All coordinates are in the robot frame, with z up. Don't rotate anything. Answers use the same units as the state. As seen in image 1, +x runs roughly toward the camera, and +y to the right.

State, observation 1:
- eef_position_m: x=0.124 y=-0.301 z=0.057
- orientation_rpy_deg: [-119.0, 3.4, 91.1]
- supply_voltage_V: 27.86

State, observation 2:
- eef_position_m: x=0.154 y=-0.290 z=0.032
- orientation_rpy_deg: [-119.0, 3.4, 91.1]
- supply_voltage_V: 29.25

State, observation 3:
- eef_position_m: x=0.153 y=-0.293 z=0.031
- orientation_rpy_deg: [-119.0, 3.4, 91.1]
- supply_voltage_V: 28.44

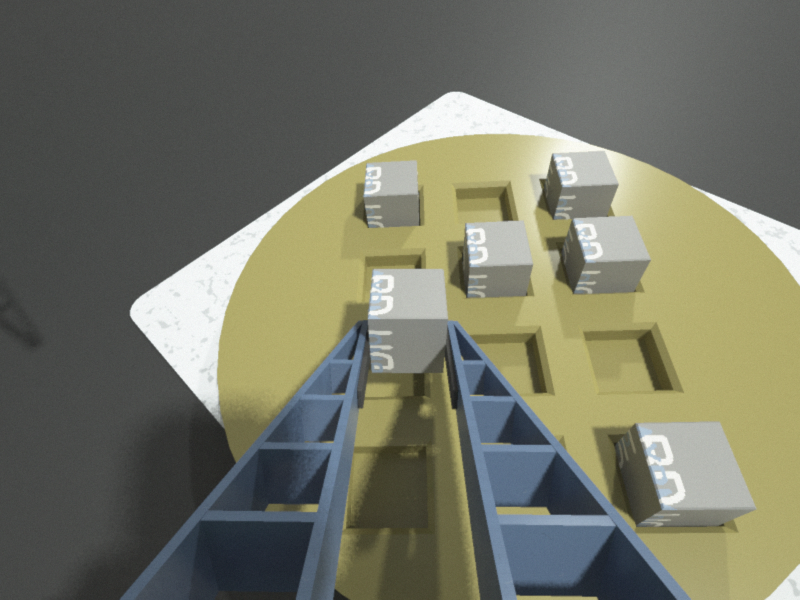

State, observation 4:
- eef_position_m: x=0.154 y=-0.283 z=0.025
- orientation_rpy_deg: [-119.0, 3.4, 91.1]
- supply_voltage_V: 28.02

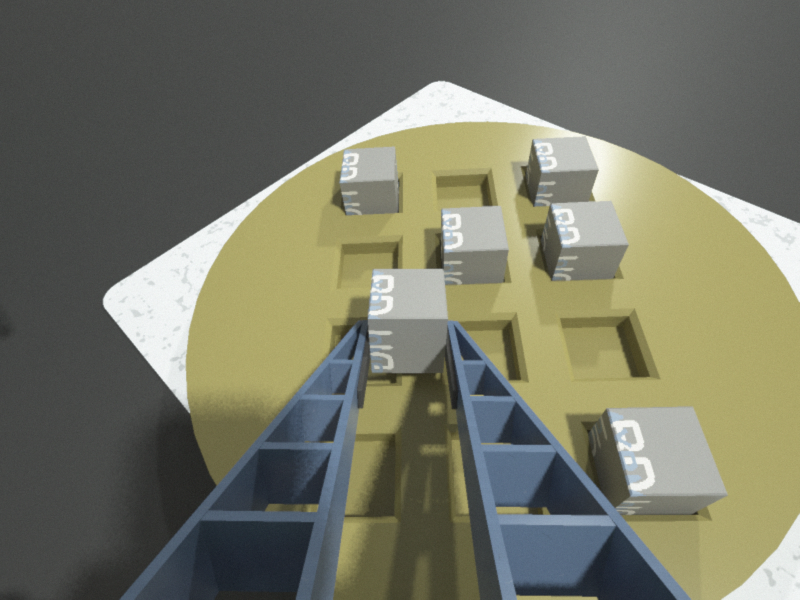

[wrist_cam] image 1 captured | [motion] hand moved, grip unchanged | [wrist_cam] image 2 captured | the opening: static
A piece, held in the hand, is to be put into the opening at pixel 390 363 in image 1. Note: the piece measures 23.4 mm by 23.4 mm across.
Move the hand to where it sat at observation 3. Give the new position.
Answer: x=0.153 y=-0.293 z=0.031
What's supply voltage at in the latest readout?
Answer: 28.02 V
